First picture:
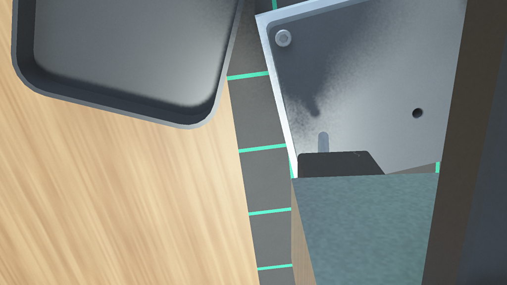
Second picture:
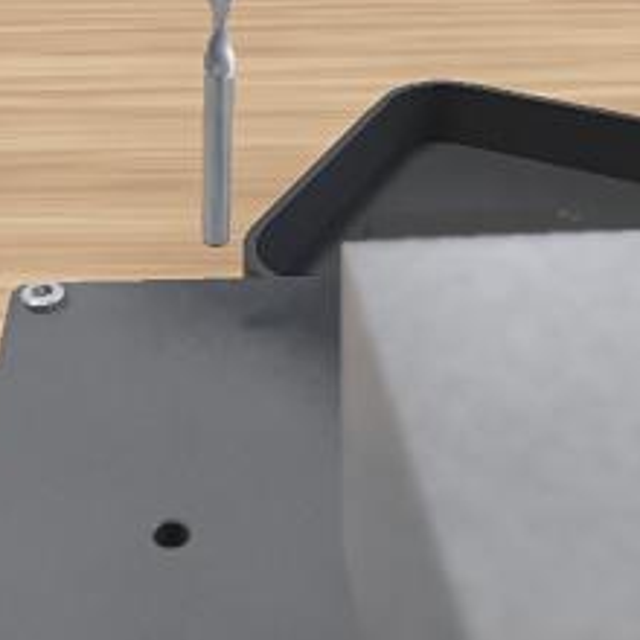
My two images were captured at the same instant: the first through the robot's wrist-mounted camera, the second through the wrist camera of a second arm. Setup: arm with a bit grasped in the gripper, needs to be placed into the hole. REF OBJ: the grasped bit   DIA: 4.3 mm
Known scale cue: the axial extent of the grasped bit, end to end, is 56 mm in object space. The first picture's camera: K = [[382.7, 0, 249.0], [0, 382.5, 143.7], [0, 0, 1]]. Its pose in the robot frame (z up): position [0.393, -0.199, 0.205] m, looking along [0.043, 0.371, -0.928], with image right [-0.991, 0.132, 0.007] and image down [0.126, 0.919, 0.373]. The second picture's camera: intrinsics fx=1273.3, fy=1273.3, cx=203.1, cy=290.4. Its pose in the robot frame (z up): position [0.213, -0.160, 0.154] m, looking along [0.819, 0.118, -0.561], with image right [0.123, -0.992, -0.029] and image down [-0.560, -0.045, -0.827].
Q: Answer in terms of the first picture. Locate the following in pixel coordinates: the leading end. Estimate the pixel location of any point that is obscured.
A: (323, 136)
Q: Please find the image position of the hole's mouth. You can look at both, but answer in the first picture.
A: (417, 113)
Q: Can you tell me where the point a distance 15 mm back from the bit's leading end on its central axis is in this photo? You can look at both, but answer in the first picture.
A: (323, 149)
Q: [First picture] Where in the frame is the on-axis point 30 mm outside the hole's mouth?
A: (451, 137)
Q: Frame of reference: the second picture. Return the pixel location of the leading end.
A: (215, 242)
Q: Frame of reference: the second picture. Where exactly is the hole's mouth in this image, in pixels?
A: (171, 533)
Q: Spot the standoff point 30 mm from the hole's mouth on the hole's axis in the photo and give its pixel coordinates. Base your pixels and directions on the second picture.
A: (159, 335)
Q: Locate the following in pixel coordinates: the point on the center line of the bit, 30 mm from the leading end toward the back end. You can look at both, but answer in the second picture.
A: (219, 36)
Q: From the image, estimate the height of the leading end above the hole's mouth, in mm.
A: 14.2 mm
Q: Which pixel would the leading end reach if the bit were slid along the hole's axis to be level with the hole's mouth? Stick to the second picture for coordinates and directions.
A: (217, 322)
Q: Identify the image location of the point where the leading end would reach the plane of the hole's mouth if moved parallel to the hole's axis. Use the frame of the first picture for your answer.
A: (317, 124)
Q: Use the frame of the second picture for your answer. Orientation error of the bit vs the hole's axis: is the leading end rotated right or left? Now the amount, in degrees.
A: Left, 3°
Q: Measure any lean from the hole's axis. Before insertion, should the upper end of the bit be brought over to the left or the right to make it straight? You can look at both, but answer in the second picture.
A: left
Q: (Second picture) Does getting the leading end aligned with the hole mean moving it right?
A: No
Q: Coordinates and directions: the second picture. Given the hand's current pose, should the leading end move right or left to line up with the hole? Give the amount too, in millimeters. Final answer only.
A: Left, 7.4 mm
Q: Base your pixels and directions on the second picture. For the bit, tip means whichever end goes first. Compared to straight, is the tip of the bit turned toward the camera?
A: Yes
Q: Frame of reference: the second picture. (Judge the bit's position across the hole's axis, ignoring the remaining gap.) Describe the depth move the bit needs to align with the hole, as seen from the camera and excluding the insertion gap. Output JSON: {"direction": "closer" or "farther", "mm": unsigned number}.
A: {"direction": "closer", "mm": 44.1}
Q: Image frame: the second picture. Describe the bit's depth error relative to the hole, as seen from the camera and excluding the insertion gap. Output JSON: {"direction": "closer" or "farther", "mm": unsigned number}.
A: {"direction": "farther", "mm": 44.1}
